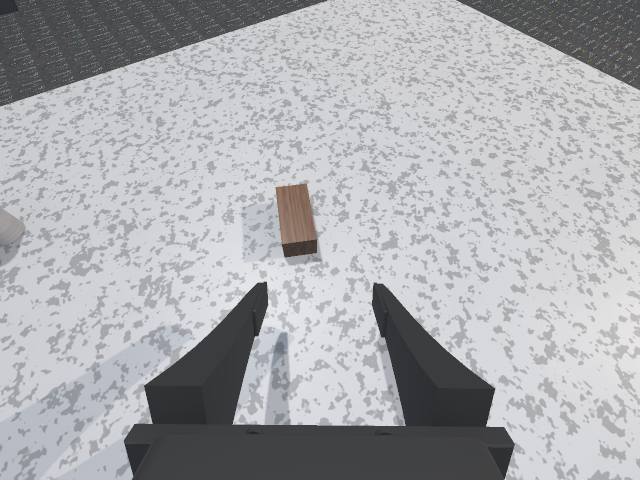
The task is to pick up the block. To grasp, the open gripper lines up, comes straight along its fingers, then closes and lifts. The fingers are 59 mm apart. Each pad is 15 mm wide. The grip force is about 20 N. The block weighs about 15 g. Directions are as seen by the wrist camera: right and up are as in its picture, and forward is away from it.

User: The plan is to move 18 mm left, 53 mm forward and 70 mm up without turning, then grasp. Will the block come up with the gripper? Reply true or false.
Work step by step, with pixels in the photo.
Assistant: Open fingertips: (255, 185) and (335, 186)
Their height above the table: 29 mm
Way in: clear.
Between the pads: nothing. They close 5 mm to the side of it.
Answer: false
